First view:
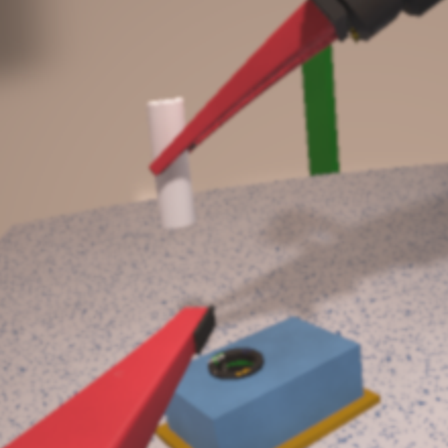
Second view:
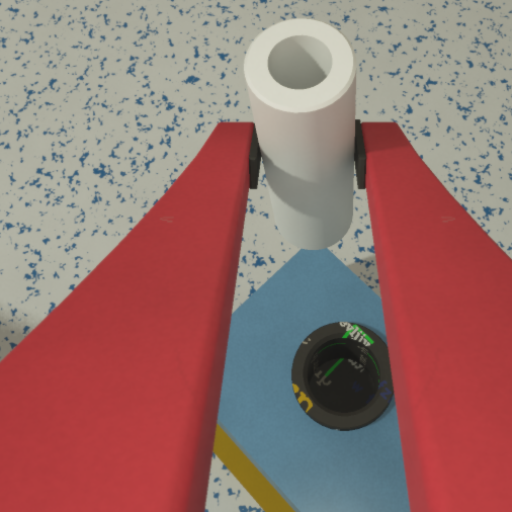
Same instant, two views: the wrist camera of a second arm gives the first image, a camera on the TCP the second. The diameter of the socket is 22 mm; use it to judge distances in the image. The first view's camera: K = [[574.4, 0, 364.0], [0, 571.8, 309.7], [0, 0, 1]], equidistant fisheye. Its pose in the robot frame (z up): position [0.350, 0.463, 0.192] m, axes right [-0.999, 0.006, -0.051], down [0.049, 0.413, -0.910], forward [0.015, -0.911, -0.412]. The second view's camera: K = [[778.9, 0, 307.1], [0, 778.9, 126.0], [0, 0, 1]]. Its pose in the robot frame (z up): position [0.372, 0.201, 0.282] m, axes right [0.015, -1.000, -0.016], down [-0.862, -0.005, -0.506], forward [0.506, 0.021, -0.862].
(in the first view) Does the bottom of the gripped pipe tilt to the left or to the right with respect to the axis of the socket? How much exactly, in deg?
1° left
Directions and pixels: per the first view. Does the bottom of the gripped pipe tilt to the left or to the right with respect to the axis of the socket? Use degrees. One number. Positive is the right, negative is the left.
-1
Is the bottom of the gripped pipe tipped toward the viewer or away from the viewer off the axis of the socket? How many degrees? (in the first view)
2° away
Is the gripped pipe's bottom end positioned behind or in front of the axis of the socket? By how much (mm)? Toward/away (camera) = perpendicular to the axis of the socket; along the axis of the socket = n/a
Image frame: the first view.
3.3 mm in front
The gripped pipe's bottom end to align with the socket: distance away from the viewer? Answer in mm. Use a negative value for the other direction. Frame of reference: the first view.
3.3
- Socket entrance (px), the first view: (235, 360)
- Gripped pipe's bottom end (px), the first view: (178, 222)
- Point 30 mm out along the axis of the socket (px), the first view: (227, 310)
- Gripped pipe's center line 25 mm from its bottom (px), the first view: (172, 172)
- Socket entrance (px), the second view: (343, 373)
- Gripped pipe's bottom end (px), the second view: (313, 212)
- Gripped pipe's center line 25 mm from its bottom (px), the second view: (309, 162)
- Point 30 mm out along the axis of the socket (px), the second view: (346, 347)
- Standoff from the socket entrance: 81.8 mm
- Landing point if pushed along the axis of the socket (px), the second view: (316, 321)
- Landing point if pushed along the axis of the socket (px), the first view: (204, 369)
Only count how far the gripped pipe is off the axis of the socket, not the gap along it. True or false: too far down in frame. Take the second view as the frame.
False
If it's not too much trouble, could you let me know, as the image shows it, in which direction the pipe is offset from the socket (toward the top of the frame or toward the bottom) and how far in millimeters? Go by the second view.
Toward the top of the frame, 15.7 mm
